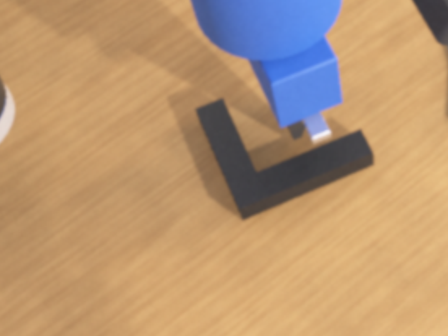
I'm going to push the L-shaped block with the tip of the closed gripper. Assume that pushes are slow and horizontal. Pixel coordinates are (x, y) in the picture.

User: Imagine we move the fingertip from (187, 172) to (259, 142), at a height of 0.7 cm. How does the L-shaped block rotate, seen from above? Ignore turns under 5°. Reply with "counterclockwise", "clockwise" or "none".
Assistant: clockwise
